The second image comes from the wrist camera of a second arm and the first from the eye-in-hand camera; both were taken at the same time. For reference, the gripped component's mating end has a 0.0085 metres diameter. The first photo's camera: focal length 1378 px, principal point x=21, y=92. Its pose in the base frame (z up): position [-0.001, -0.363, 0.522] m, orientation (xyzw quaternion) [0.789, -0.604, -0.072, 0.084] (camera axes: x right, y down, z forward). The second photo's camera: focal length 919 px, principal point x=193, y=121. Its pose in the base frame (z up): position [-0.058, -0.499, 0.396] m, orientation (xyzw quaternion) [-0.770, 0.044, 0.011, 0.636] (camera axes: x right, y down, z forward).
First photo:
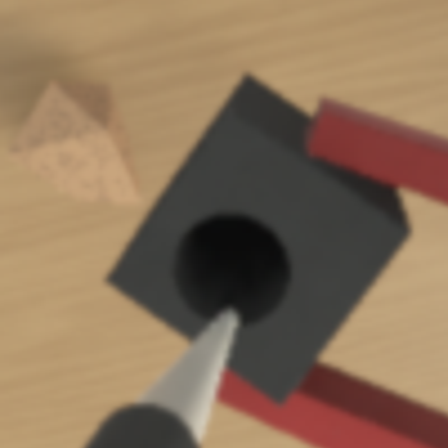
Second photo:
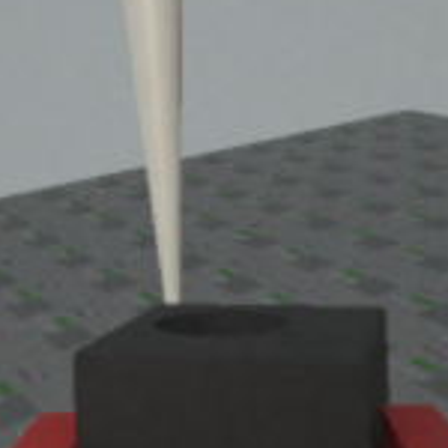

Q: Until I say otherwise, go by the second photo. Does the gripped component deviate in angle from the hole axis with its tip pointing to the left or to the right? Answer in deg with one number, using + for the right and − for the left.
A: +2.4
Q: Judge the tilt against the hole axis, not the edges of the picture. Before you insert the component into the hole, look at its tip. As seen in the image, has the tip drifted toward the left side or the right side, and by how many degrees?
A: The right side, 2.4 degrees
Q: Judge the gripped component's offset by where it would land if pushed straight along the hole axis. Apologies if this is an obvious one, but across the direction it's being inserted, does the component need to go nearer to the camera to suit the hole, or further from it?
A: further
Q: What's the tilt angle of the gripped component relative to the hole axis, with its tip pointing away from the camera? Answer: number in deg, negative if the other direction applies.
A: -5.1
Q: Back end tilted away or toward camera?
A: away
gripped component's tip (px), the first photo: x=229, y=317
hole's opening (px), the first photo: x=231, y=270
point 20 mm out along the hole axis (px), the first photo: x=220, y=310
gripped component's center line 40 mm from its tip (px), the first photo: x=165, y=426
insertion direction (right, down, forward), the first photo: [0.21, -0.11, 0.97]
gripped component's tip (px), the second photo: x=173, y=302
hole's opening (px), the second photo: x=221, y=322
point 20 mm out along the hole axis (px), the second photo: x=215, y=142
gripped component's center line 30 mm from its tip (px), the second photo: x=155, y=33
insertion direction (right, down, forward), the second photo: [0.03, 1.00, -0.03]
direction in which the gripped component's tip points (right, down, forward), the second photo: [0.07, 0.99, -0.12]
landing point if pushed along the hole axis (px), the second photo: x=173, y=327
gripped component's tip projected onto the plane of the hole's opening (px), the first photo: x=230, y=312
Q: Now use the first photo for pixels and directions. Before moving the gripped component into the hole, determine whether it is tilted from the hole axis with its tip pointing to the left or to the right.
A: right
